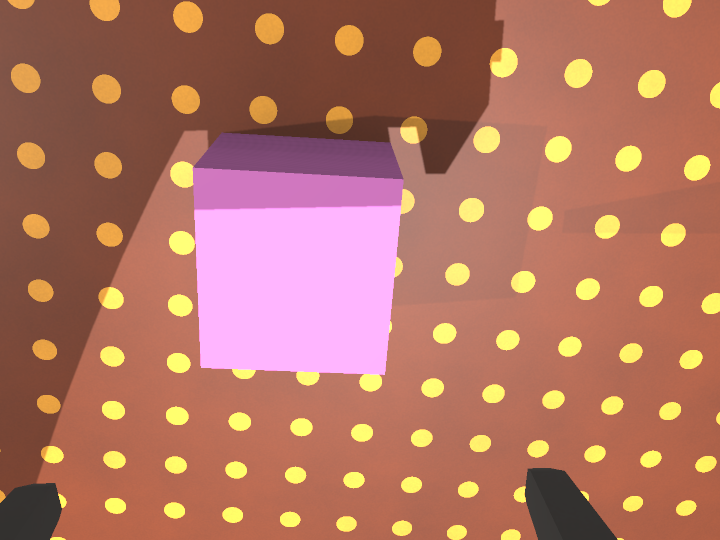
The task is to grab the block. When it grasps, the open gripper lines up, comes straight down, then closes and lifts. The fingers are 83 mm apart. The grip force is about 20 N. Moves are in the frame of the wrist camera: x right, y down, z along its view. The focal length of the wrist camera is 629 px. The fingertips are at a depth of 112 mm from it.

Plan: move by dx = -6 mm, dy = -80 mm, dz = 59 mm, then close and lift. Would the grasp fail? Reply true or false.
true
